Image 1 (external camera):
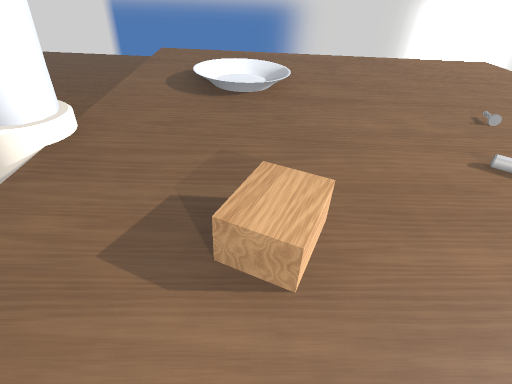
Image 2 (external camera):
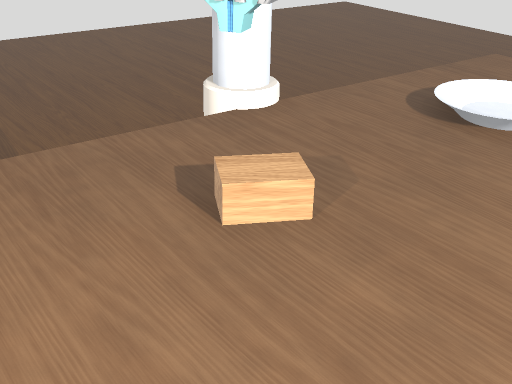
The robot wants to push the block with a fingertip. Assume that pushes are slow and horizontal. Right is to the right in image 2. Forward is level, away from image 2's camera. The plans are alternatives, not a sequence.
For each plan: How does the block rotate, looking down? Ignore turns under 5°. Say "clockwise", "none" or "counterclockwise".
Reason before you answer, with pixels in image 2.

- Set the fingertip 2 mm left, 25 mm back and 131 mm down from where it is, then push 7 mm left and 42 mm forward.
Center of mass: [262, 187]
Path: [230, 228] to [223, 201]
Looking along the push, its line passes 32 mm left of the center of mass.
Pushing on the left turns it clockwise.
Answer: clockwise

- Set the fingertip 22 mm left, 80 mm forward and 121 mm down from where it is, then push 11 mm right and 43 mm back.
Center of mass: [262, 187]
Path: [210, 156] to [221, 177]
Looking along the push, its line passes 29 mm right of the center of mass.
Pushing on the right turns it counterclockwise.
Answer: counterclockwise

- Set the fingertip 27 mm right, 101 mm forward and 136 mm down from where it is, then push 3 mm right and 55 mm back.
Center of mass: [262, 187]
Path: [268, 163] to [273, 190]
Looking along the push, its line passes 10 mm left of the center of mass.
Pushing on the left turns it clockwise.
Answer: clockwise

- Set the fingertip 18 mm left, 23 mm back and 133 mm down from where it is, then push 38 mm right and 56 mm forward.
Center of mass: [262, 187]
Path: [208, 229] to [261, 194]
The line of the push goes through the center of mass.
The fingertip meets that side 44° from head-on, so it slides along it, and the force ends up left of the center of mass.
That turns it clockwise.
Answer: clockwise
